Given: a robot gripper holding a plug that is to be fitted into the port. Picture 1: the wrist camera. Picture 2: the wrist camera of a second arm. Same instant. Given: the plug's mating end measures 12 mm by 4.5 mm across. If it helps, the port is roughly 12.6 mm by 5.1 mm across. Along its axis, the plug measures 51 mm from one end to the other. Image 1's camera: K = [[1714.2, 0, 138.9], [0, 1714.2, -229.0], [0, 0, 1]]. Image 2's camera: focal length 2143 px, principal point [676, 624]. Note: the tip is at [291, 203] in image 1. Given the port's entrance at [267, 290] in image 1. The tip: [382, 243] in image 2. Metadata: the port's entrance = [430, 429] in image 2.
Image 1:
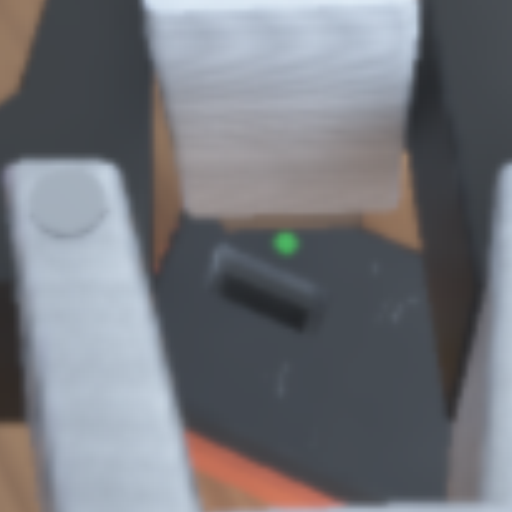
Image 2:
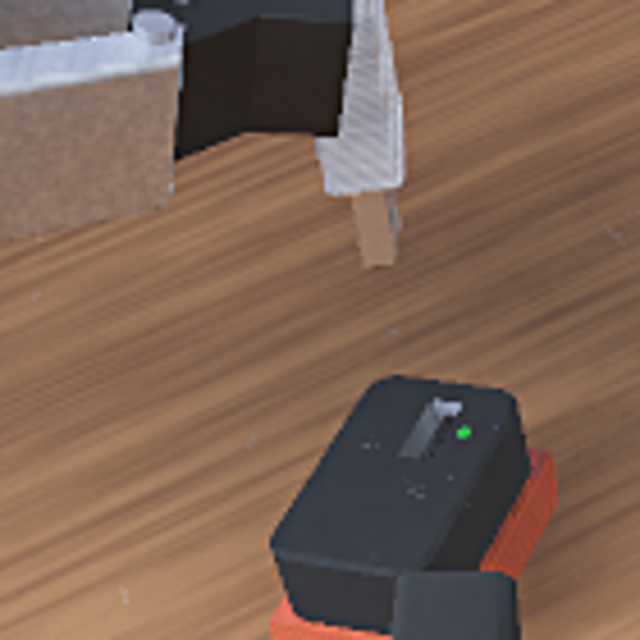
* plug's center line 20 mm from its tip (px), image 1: [287, 119]
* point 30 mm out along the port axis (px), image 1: [289, 210]
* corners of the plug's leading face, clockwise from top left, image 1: [221, 180], [359, 176], [363, 227], [223, 231]
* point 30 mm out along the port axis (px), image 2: [387, 260]
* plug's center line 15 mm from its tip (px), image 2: [362, 141]
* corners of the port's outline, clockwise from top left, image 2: [431, 399], [463, 404], [429, 460], [397, 455]
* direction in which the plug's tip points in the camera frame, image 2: [0.08, 0.76, 0.64]
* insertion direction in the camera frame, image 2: [0.11, 0.69, 0.71]
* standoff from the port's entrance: 32.7 mm
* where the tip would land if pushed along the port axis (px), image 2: [429, 429]
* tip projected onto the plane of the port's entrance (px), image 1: [267, 292]

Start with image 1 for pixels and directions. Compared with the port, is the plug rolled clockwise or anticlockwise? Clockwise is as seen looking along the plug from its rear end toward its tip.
anticlockwise

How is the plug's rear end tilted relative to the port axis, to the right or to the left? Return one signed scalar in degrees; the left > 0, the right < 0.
5

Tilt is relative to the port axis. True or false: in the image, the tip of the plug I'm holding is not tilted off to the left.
True

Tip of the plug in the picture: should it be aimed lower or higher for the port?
higher

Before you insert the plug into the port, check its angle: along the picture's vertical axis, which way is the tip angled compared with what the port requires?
Down

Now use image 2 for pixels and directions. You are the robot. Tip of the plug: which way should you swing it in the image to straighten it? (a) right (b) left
a

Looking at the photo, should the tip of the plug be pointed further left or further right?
It should be pointed further right.
